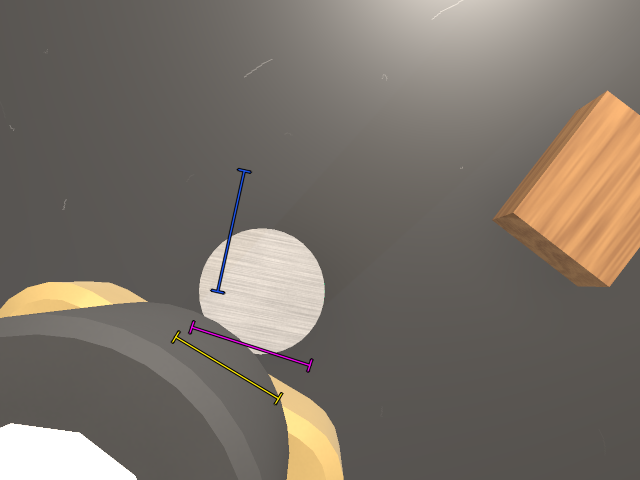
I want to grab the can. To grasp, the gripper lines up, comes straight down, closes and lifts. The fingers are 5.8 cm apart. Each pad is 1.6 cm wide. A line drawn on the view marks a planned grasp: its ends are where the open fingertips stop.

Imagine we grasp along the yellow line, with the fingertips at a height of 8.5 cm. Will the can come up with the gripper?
No
